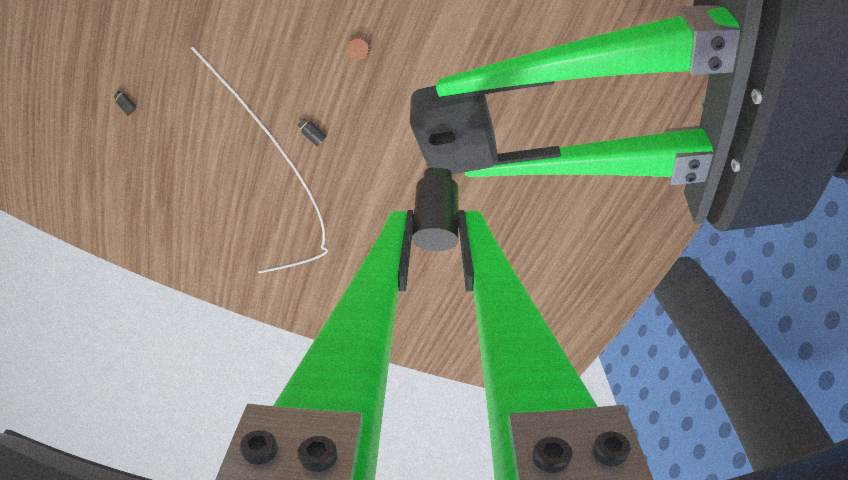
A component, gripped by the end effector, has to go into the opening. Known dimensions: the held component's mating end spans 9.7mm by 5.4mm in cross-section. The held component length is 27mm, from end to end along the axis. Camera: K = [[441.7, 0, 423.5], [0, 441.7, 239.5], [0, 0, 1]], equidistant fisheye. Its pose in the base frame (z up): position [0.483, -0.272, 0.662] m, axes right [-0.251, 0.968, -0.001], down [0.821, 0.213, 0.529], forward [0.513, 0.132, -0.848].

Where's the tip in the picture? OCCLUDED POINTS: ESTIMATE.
(438, 173)
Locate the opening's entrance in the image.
(442, 138)
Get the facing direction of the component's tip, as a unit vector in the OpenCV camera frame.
[0.05, -0.83, 0.55]
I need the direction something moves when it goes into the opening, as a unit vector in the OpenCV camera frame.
[0.02, -0.83, 0.56]
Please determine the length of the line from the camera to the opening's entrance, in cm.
16.0 cm
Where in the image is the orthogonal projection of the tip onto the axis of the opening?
(442, 172)
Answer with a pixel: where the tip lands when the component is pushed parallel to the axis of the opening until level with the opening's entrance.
(437, 139)
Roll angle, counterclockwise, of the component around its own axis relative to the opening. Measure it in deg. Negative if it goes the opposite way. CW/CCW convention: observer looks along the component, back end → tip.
-19
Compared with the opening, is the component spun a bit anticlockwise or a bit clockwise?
clockwise
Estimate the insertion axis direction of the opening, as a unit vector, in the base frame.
[-0.39, -0.08, -0.92]
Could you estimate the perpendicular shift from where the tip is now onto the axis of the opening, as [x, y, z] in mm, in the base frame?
[-0.8, 1.3, 0.2]
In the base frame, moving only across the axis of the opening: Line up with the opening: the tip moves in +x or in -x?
-x
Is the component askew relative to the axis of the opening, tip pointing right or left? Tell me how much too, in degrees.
2° right
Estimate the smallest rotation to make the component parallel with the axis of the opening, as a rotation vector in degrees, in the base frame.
[-2, -1, 1]
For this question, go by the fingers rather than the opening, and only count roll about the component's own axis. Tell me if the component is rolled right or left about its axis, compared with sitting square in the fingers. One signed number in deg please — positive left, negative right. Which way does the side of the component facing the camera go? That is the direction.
-4
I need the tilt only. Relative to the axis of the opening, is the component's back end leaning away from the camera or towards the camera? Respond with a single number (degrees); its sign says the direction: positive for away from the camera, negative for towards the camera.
1
